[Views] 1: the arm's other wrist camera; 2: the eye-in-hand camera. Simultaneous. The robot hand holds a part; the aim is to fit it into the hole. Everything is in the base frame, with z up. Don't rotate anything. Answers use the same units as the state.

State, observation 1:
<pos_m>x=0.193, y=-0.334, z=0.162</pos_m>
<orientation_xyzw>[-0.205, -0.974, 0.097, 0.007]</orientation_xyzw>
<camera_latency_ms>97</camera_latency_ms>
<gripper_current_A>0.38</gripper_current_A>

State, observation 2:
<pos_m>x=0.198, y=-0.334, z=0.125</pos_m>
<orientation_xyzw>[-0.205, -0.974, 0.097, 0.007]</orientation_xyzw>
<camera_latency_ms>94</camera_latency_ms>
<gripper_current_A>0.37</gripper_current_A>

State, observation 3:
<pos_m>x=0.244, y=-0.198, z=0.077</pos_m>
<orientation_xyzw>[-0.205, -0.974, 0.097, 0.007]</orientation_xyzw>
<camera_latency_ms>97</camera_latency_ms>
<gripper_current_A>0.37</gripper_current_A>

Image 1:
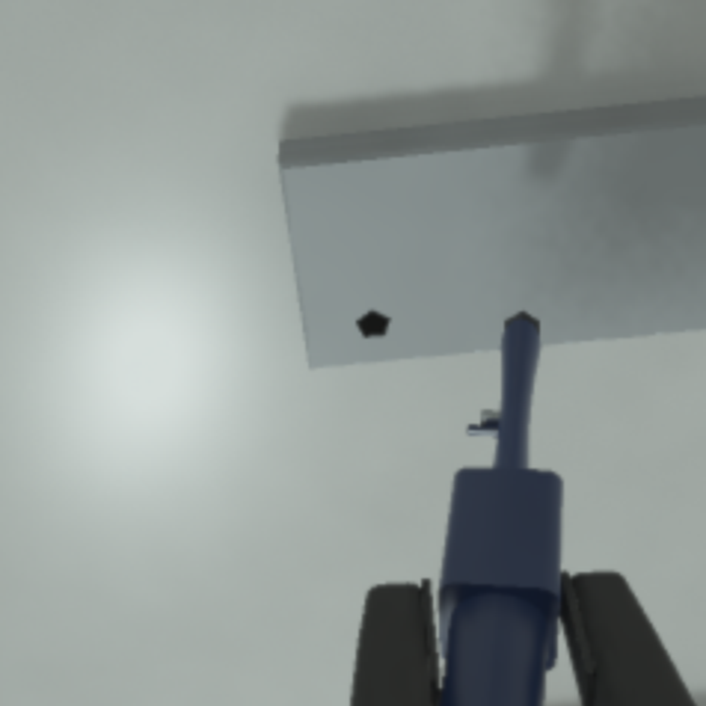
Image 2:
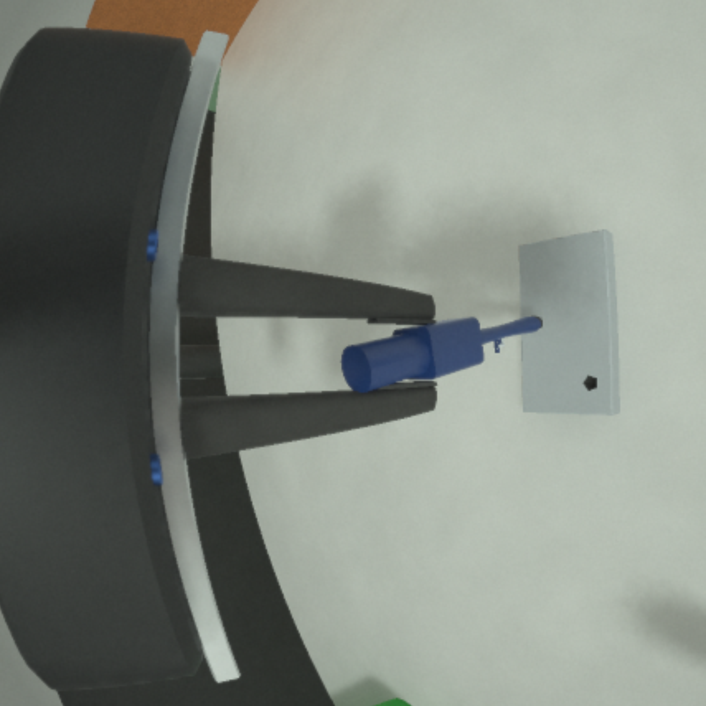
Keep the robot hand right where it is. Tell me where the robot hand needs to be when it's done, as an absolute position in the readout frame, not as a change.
x=0.244, y=-0.198, z=0.077
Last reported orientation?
[-0.205, -0.974, 0.097, 0.007]
